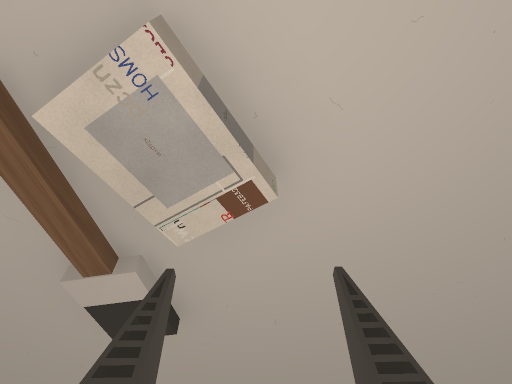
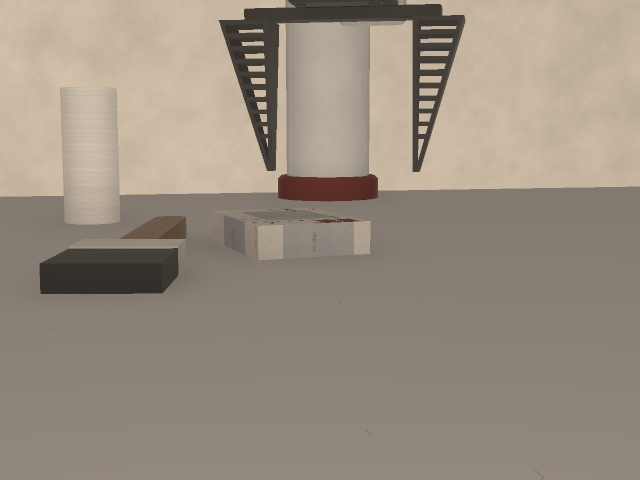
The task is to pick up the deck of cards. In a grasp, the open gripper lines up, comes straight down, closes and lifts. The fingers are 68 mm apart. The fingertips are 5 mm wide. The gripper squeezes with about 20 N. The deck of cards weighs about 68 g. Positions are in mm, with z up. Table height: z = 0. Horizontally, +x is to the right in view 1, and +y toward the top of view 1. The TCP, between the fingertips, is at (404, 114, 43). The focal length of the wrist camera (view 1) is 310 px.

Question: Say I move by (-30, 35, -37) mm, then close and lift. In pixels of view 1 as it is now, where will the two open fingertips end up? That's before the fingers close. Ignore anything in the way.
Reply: (112, 156) and (261, 155)

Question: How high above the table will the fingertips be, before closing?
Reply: 6 mm

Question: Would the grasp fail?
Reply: Yes

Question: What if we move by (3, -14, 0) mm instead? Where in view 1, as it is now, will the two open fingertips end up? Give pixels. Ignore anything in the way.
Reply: (186, 292) and (335, 290)

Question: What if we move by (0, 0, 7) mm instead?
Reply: (171, 286) and (337, 284)

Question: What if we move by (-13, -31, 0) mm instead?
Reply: (158, 314) and (297, 312)
